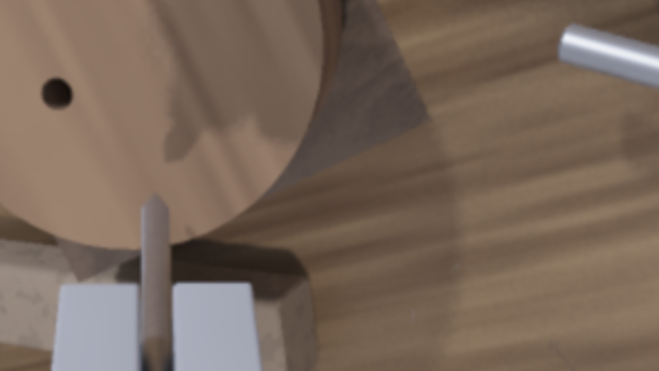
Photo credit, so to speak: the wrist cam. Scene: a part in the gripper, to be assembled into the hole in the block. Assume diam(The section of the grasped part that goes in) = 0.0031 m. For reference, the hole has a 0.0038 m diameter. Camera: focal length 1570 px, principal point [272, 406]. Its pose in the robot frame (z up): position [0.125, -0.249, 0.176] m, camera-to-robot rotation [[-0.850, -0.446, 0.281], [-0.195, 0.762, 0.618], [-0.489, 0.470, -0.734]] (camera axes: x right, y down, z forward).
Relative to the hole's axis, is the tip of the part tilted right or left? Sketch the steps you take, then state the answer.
Tip at [155, 194]
30 mm back along its center line: [157, 325]
If it were straight, that would be at [93, 262]
The difference has a component of 58.5 px right
At about 10.04 px/mm, that's 58.5 / 10.04 = 5.8 mm
Its back end leans asin(5.8 / 30) = 11° that way, so its tip points left
Final answer: left
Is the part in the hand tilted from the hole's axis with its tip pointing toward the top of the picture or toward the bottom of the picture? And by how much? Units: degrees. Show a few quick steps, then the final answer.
Tip at [155, 194]
30 mm back along its center line: [157, 325]
If it were straight, that would be at [93, 262]
The difference has a component of 64.8 px toward the bottom of the picture
At about 9.85 px/mm, that's 64.8 / 9.85 = 6.6 mm
Its back end leans asin(6.6 / 30) = 13° that way, so its tip points toward the top of the picture
Final answer: up, 13°
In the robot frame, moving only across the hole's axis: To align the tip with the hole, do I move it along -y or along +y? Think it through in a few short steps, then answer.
Move right ≈ -12.2 mm, along [-0.90, -0.23, -0.37]
Move toward the bottom of the picture ≈ -10.4 mm, along [-0.32, 0.93, 0.19]
y: -12.2 × -0.23 + -10.4 × 0.93 = -6.9 mm
Final answer: -y
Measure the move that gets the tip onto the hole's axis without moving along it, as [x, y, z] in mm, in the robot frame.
[14.3, -6.8, 2.7]
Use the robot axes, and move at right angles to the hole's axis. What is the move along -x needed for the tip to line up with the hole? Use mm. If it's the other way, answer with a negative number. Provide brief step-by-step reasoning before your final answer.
Move right ≈ -12.2 mm, along [-0.90, -0.23, -0.37]
Move toward the bottom of the picture ≈ -10.4 mm, along [-0.32, 0.93, 0.19]
x: -12.2 × -0.9 + -10.4 × -0.32 = 14.3 mm
Final answer: -14.3
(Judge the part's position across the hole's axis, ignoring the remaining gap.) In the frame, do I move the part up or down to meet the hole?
up
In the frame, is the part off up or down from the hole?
down
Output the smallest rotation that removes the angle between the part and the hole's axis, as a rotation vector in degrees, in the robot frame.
[8, 13, 7]
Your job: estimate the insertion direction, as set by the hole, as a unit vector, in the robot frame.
[0.30, 0.29, -0.91]
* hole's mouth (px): [57, 94]
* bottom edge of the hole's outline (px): [57, 110]
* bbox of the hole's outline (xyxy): [41, 77, 73, 110]
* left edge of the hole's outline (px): [41, 93]
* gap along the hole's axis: 4.6 mm
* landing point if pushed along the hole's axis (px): [162, 185]
